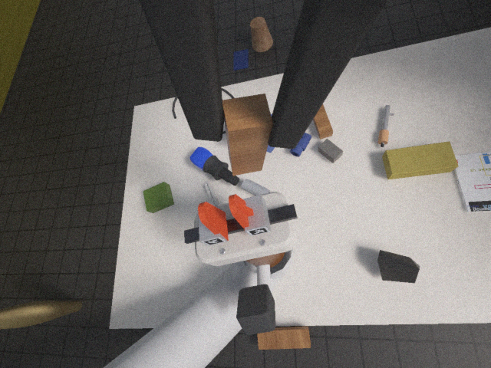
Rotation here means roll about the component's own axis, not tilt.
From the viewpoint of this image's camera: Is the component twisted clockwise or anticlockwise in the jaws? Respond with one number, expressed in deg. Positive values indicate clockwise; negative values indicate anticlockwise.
-16
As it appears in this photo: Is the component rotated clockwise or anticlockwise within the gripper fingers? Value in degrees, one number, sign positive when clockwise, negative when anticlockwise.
-16
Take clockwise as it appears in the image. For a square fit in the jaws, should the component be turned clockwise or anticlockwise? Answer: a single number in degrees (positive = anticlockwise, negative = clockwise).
-16
